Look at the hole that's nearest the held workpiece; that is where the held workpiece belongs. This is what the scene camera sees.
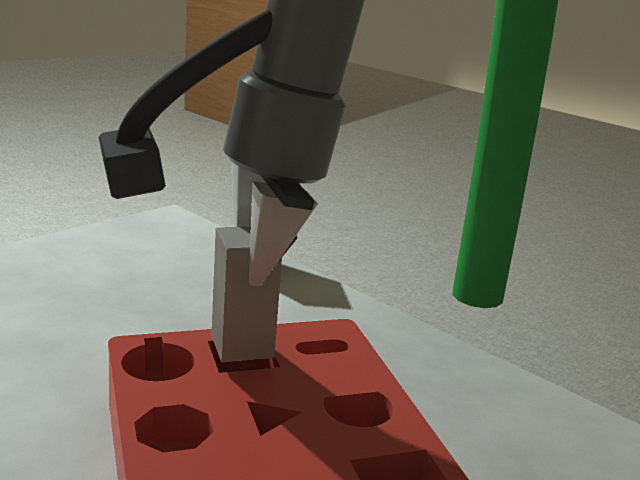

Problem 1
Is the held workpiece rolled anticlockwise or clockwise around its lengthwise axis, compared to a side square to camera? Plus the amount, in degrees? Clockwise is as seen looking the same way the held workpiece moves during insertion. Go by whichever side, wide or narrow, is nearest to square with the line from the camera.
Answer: Anticlockwise, 14 deg
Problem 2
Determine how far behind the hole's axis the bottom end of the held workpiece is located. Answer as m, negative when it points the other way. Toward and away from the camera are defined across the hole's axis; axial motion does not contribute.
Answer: -0.0006
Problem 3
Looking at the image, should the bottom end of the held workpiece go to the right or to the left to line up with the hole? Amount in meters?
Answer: Right, 0.0009 m
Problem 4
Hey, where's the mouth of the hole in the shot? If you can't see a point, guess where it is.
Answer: (243, 353)
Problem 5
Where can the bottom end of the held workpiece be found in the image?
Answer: (242, 346)
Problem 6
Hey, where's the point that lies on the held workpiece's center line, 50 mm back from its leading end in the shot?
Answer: (246, 278)
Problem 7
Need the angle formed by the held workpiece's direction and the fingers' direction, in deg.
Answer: 10 deg
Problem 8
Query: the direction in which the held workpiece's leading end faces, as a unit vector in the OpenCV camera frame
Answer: [-0.09, 0.92, 0.38]
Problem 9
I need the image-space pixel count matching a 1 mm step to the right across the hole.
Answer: 1.5
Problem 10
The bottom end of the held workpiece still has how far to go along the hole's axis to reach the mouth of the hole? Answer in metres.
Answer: 0.0055 m
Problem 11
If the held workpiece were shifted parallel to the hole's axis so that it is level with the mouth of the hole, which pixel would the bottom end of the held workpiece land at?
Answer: (241, 354)
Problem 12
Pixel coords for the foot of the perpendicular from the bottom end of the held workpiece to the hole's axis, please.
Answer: (243, 346)
